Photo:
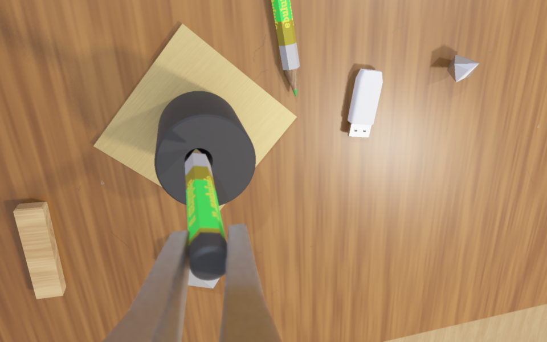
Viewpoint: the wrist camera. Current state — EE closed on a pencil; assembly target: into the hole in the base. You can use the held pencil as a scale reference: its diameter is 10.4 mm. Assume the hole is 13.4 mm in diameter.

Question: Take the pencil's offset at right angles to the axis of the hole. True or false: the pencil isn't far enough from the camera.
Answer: True
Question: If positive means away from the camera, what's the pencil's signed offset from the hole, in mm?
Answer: -8 mm
